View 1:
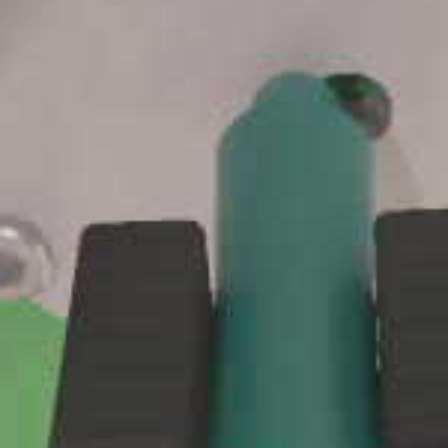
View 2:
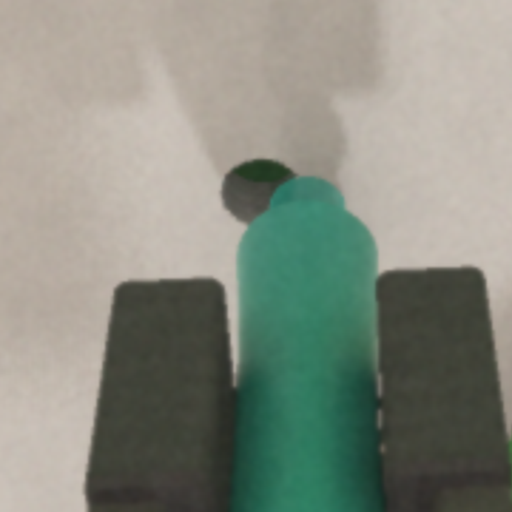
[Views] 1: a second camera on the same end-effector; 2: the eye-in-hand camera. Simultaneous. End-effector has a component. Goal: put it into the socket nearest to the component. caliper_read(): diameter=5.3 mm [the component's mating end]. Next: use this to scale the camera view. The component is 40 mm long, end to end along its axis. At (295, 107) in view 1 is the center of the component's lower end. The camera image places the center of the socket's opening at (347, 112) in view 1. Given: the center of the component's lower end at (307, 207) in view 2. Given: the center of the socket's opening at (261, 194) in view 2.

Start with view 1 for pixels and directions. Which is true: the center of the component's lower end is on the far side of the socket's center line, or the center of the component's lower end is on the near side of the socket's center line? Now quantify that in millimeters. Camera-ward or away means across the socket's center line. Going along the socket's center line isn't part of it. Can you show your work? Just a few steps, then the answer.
View 1: leading end at (295, 107), socket at (347, 112)
View 2: leading end at (307, 207), socket at (261, 194)
Let g be the gap along the axis, d the offset away from view 1's camera, and s the offset to the right in view 1
s ≈ -3.1 mm
In view 1 it looks -0.3 mm out along the axis: 0.53 g + 0.85 d + 0.02 s = -0.3
In view 2 it looks 0.8 mm out along the axis: 0.55 g - 0.84 d + 0.02 s = 0.8
Solving: g = 0.6 mm, d = -0.6 mm
Answer: near side, 0.6 mm
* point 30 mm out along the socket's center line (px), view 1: (350, 439)
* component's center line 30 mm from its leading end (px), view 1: (294, 439)
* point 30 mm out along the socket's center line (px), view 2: (257, 493)
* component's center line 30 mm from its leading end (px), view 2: (307, 506)
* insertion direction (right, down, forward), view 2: [-0.07, -0.61, 0.79]
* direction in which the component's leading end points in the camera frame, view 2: [-0.06, -0.60, 0.80]
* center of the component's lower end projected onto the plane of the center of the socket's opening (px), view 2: (307, 202)
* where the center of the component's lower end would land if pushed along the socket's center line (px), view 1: (295, 102)
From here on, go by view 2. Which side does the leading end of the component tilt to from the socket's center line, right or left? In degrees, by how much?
right, 1 deg
